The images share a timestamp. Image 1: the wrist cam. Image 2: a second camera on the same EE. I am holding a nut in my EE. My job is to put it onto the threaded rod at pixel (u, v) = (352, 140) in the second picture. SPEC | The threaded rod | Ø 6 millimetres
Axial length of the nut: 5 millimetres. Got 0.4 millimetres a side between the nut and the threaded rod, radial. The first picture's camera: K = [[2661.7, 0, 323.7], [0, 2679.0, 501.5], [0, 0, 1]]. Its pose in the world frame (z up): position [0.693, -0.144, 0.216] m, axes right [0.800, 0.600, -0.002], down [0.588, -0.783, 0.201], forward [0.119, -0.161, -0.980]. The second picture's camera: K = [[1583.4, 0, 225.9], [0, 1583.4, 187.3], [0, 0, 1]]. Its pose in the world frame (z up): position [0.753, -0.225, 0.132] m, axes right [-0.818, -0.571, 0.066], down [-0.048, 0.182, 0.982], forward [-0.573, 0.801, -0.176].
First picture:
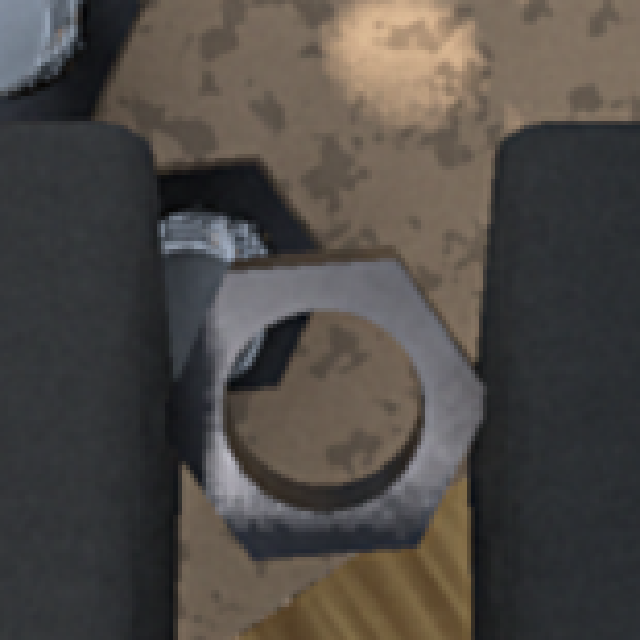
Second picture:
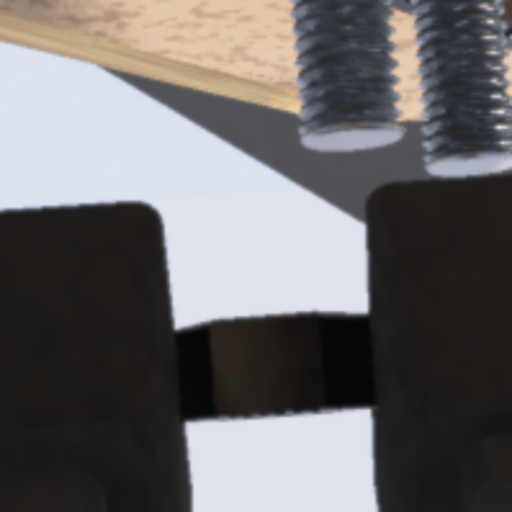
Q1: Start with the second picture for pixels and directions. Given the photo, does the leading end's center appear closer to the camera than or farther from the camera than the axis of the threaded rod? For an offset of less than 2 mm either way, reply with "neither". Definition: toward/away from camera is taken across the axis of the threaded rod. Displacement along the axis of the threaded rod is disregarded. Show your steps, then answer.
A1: Leading end at (271, 320), threaded rod at (352, 140)
Gap along the axis ≈ 9.8 mm
Pushed straight on, it lands at (258, 143)
Its miss has a component of 4.6 px closer to the camera
Scale that way ≈ 3.62 px/mm
Offset = 4.6 / 3.62 = 1.3 mm
=> neither
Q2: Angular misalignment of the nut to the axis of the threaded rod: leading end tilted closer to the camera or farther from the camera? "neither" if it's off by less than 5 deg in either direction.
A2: neither
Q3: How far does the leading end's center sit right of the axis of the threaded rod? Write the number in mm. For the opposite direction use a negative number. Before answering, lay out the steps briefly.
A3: Leading end at (271, 320), threaded rod at (352, 140)
Gap along the axis ≈ 9.8 mm
Pushed straight on, it lands at (258, 143)
Its miss has a component of 94.0 px left
Scale that way ≈ 18.04 px/mm
Offset = 94.0 / 18.04 = 5.2 mm
=> -5.2
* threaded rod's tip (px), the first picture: (188, 319)
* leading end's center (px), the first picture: (324, 389)
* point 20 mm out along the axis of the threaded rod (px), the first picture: (155, 405)
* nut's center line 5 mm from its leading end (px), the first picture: (323, 411)
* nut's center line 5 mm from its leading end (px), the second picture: (278, 414)
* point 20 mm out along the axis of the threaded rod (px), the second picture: (382, 505)
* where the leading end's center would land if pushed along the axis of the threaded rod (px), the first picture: (325, 348)
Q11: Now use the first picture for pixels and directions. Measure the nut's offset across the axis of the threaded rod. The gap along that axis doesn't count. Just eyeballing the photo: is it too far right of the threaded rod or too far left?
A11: It's too far right.
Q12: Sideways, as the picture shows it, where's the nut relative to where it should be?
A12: Too far right
